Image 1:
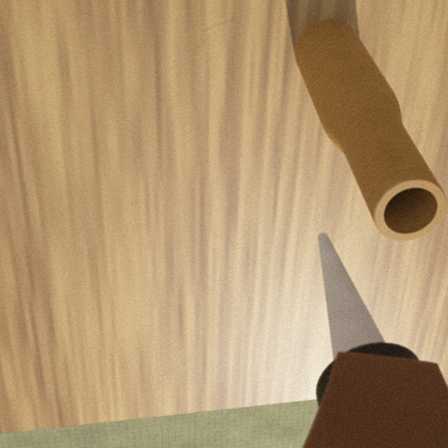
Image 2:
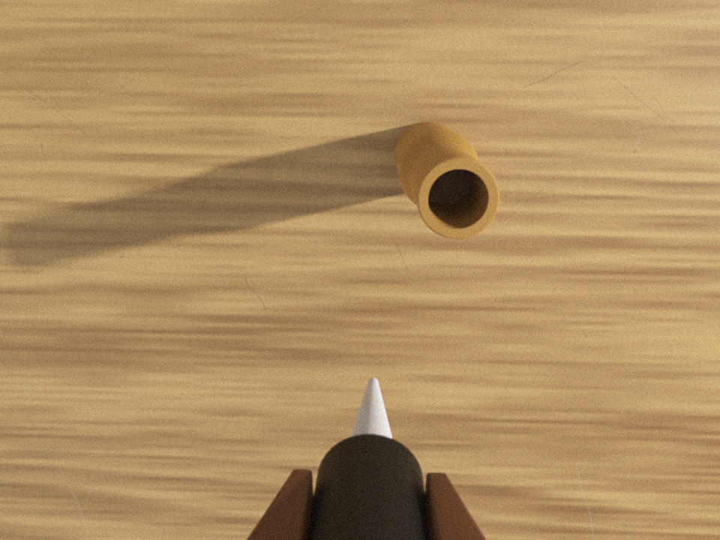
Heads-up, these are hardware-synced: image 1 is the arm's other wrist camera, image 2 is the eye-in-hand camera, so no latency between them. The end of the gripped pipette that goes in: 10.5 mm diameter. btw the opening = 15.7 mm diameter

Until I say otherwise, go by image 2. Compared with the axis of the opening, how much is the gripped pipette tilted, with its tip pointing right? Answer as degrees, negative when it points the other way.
0
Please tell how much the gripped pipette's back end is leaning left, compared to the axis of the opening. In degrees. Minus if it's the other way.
0
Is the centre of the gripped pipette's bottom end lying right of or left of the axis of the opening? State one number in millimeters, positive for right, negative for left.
-21
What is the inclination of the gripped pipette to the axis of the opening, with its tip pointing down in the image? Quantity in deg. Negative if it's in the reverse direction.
0
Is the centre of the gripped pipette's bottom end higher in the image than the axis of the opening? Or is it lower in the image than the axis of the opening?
Lower
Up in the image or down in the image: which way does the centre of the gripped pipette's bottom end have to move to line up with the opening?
Up
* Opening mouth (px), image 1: (410, 211)
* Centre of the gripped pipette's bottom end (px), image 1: (322, 236)
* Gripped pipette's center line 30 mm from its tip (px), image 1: (356, 341)
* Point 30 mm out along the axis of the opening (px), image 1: (447, 281)
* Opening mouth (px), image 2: (458, 199)
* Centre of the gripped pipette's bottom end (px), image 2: (373, 381)
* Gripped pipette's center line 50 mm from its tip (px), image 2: (368, 522)
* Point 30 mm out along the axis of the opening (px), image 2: (473, 221)
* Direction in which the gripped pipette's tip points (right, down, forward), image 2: [0.04, -0.26, 0.96]
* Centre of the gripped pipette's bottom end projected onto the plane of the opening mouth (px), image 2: (374, 323)
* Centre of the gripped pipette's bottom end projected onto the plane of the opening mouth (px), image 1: (293, 146)
